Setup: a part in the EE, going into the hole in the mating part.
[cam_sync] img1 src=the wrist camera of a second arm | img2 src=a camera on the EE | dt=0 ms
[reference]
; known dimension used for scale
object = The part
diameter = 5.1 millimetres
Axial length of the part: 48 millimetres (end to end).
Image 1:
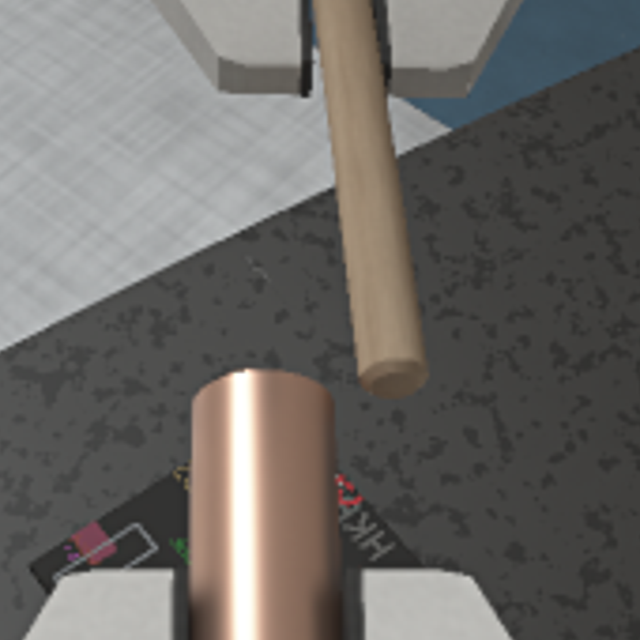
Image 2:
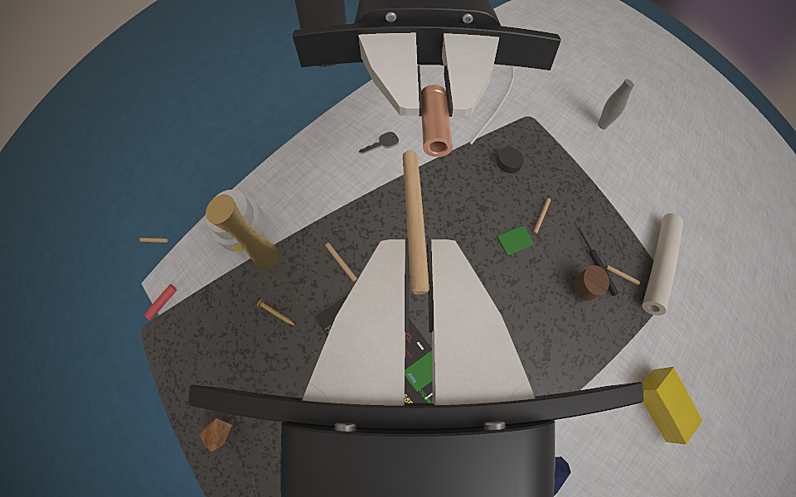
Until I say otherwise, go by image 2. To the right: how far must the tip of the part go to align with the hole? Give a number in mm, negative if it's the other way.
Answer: 9.7
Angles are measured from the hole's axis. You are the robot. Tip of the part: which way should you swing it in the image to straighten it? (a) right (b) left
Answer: a
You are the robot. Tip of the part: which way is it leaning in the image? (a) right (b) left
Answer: b
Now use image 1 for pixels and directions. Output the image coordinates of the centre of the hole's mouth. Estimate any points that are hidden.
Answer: (263, 409)
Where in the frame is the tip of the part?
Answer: (395, 385)
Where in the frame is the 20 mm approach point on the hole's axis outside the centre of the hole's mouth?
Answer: (260, 194)
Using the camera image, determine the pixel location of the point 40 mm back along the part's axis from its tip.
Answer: (342, 6)
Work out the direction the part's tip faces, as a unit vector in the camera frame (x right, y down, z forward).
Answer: [0.05, 0.91, -0.41]
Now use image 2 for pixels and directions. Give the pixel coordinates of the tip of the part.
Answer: (409, 153)
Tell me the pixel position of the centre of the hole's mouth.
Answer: (437, 147)
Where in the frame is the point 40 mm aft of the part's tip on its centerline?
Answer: (418, 264)
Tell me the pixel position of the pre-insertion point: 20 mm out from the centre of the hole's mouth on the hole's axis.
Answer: (441, 196)
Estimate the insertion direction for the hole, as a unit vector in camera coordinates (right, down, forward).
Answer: [0.01, -0.92, 0.39]
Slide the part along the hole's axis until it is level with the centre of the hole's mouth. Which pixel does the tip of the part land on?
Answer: (409, 148)
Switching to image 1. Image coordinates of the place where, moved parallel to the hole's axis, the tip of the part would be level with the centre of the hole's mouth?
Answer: (396, 413)
